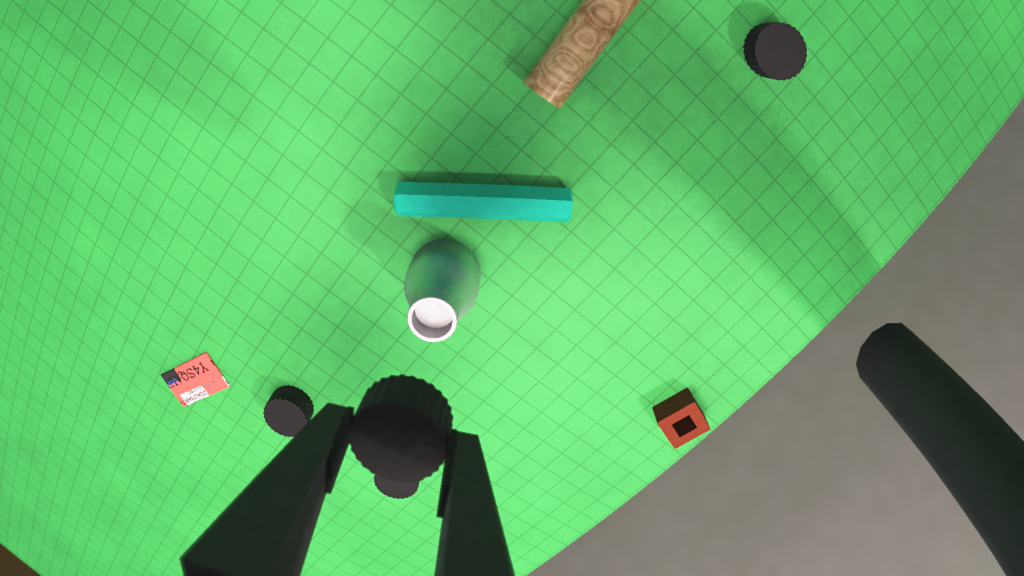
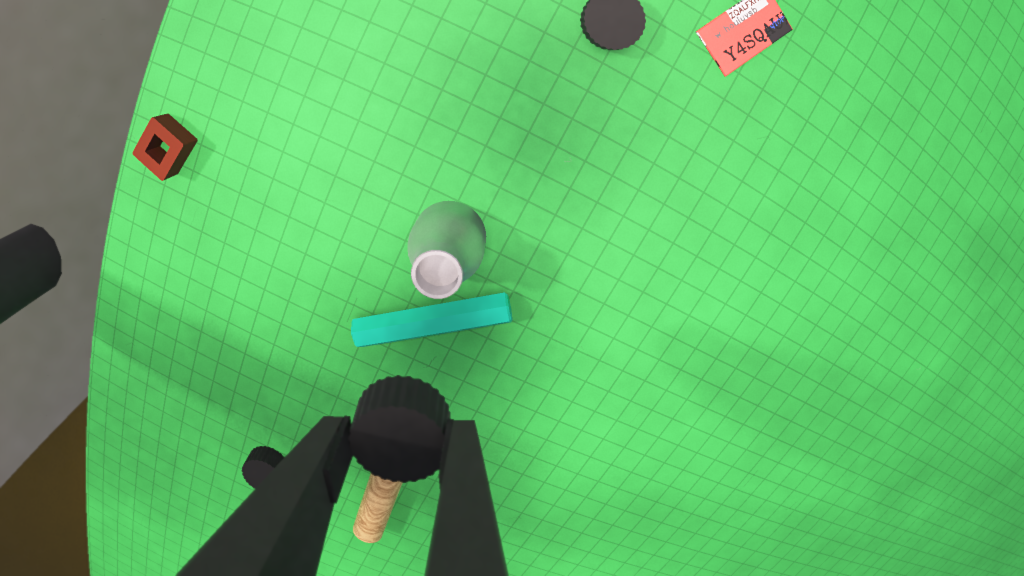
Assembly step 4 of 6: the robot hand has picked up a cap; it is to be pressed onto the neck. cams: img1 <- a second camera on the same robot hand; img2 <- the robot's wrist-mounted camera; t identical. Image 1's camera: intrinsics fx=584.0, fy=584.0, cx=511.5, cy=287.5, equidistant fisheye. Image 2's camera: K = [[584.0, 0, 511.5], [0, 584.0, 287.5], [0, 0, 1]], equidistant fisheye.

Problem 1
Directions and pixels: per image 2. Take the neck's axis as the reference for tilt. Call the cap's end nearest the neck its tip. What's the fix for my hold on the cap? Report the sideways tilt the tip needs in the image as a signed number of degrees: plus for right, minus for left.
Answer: 3°
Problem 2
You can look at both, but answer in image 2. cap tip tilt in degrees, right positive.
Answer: -3
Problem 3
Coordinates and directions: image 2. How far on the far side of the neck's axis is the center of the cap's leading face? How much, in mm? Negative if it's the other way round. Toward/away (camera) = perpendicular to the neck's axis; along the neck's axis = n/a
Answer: 11.9
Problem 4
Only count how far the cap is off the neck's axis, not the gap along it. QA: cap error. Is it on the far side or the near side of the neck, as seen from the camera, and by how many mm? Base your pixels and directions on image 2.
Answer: Far side, 11.9 mm
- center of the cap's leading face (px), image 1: (406, 415)
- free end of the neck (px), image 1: (431, 320)
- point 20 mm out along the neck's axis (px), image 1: (426, 341)
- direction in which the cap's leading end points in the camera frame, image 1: [0.04, -0.36, 0.93]
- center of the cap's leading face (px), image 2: (403, 414)
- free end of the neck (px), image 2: (436, 275)
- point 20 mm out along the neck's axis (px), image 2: (430, 292)
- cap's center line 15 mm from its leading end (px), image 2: (398, 444)
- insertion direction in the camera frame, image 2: [0.00, -0.38, 0.92]
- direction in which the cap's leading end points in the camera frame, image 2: [-0.05, -0.42, 0.91]
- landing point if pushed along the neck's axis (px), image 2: (436, 300)
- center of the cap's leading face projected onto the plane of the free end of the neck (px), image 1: (438, 297)
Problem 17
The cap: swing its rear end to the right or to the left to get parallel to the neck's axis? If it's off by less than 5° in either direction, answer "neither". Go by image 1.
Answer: neither
